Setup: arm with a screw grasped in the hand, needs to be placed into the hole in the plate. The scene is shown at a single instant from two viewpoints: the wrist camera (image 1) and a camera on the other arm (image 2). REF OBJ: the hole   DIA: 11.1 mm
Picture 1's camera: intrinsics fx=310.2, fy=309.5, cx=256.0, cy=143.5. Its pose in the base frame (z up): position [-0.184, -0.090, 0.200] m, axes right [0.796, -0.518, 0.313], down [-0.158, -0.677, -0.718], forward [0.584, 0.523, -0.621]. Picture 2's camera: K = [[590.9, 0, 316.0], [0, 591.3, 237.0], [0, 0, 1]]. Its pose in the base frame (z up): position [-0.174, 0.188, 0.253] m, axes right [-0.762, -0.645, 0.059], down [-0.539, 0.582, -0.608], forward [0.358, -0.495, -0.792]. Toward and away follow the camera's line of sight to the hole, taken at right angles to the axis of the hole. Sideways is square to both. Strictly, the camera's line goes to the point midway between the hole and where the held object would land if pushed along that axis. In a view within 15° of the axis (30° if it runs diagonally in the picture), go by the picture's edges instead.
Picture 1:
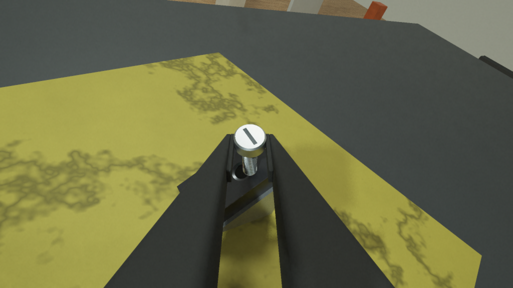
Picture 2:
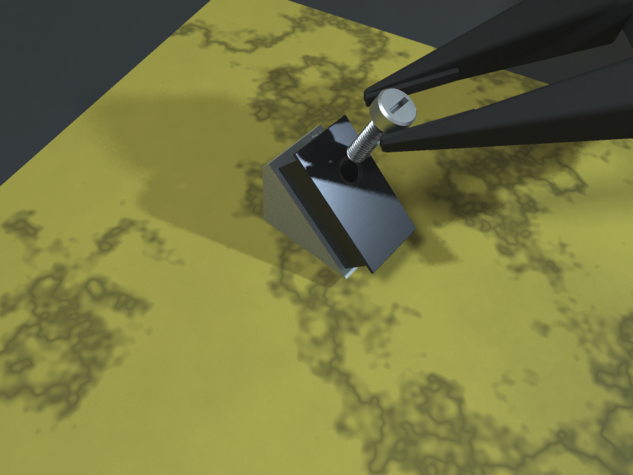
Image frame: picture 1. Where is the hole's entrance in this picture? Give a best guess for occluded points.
[241, 171]
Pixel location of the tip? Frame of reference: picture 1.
[249, 169]
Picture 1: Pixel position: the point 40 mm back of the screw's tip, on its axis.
[249, 136]
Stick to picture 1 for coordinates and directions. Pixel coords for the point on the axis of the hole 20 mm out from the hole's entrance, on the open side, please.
[231, 159]
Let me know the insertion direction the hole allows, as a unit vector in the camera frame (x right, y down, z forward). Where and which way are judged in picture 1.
[0.27, 0.45, 0.85]
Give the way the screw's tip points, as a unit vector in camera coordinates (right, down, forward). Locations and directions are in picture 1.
[-0.02, 0.55, 0.84]
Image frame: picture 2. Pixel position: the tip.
[355, 154]
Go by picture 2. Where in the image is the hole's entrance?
[350, 170]
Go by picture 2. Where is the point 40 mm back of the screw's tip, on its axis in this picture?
[398, 106]
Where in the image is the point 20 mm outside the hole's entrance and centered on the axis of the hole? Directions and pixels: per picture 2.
[376, 161]
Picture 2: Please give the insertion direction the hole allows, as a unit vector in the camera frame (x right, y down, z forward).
[-0.54, 0.12, 0.84]
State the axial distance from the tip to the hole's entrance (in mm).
3.5 mm
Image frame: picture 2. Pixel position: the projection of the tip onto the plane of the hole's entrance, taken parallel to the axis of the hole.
[351, 156]
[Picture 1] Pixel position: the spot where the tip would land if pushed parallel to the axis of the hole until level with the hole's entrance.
[251, 171]
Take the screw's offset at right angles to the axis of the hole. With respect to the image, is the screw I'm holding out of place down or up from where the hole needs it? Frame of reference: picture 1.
down
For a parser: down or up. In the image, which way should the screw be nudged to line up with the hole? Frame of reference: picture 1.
up
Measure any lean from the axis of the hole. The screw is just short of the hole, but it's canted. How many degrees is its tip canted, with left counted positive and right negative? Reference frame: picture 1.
+17°
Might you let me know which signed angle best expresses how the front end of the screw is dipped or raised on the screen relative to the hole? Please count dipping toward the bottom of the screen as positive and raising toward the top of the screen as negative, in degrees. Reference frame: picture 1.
+6°
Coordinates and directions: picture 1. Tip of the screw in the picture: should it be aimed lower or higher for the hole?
higher
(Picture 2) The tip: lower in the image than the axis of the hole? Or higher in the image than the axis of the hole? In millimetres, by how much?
higher, 6.6 mm
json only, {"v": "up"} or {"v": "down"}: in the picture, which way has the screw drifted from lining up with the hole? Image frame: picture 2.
{"v": "up"}
